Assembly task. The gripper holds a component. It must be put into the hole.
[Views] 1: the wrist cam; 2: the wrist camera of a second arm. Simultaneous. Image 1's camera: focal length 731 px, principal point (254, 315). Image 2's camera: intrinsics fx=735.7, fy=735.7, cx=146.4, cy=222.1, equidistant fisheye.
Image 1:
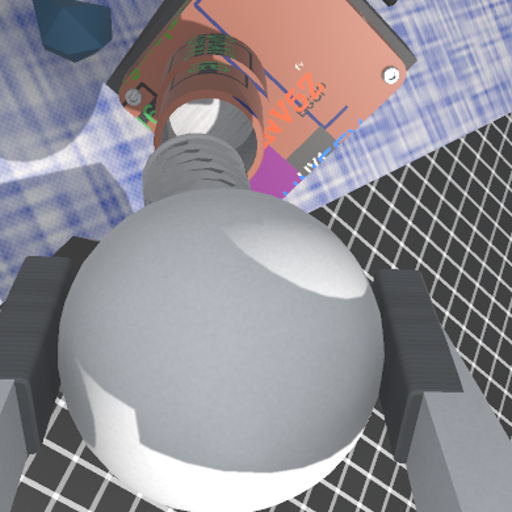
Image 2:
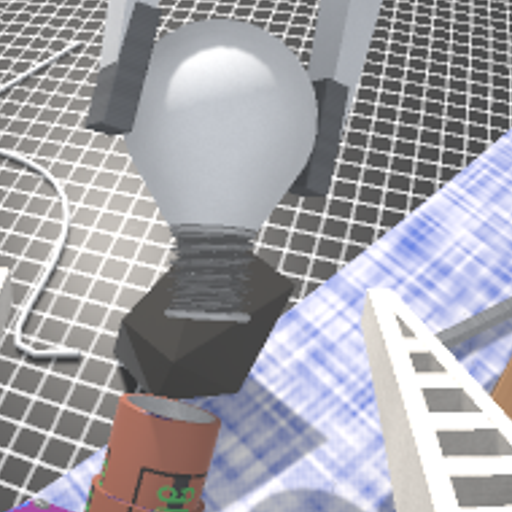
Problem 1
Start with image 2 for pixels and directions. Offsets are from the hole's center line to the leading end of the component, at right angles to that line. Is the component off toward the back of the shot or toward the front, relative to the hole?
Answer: Toward the front

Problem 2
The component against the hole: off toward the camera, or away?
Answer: toward the camera

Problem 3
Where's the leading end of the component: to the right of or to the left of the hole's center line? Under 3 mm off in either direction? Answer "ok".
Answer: right

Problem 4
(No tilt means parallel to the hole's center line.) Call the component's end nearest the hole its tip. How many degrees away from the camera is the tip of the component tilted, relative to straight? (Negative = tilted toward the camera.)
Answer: -2°

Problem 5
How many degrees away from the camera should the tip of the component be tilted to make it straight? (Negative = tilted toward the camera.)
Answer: 2°

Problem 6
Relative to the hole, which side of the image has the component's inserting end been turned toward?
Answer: Right
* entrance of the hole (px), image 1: (209, 145)
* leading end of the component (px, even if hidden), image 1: (194, 178)
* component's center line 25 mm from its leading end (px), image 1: (204, 238)
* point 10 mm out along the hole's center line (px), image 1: (207, 159)
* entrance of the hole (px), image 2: (171, 408)
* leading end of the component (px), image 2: (207, 318)
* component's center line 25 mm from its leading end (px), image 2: (212, 232)
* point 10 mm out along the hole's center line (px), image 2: (179, 376)
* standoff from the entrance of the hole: 29 mm
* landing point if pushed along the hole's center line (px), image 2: (182, 412)
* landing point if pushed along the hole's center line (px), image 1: (200, 135)

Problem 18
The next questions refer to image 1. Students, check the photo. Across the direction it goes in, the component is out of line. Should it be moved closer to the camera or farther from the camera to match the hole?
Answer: Farther

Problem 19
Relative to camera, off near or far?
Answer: Near
